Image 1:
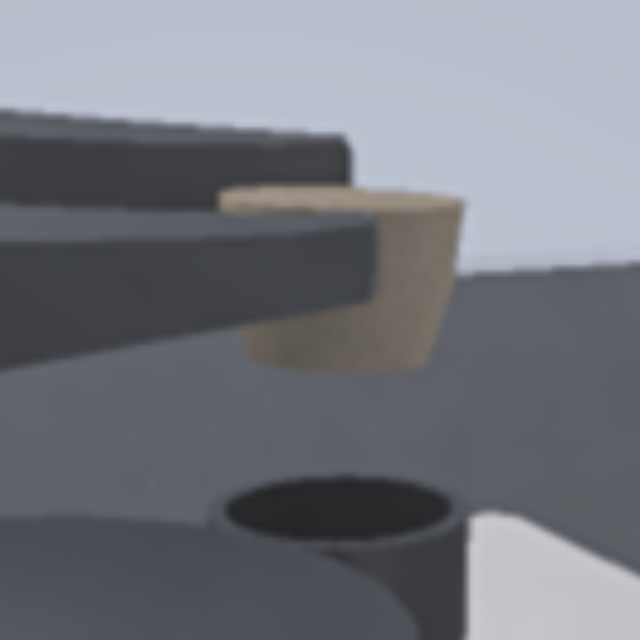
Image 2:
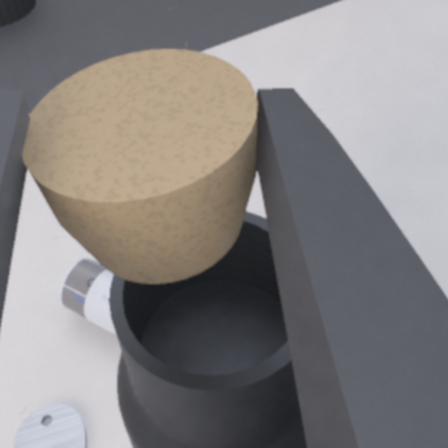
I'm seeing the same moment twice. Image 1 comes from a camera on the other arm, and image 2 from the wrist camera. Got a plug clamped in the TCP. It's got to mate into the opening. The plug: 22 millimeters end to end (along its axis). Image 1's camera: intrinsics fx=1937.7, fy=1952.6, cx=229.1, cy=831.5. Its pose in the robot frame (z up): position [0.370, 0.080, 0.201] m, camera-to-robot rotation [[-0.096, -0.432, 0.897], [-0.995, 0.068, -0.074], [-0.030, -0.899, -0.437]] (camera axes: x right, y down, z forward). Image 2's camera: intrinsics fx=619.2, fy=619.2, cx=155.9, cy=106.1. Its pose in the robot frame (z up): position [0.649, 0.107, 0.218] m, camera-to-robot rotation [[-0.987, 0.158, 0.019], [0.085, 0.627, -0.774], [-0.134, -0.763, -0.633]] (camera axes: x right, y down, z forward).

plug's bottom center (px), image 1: (336, 357)
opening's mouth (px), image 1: (338, 507)
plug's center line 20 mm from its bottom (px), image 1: (342, 214)
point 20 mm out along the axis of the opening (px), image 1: (337, 371)
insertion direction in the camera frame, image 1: [0.03, 0.90, 0.44]
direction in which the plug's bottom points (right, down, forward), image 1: [-0.02, 0.92, 0.39]
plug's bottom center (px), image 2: (164, 218)
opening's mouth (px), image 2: (211, 287)
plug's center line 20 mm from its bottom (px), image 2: (139, 126)
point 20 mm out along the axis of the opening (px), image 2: (202, 217)
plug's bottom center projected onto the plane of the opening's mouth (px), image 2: (177, 288)
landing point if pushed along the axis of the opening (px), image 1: (337, 495)

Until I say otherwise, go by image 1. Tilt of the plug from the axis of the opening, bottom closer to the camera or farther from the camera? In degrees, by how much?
closer, 3°

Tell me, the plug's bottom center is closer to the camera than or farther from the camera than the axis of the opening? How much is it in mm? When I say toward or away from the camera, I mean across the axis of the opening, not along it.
farther, 6.3 mm

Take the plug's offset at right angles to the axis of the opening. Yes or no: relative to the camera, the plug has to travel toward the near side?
Yes

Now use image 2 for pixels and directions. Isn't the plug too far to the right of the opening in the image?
No

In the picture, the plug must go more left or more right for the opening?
More right
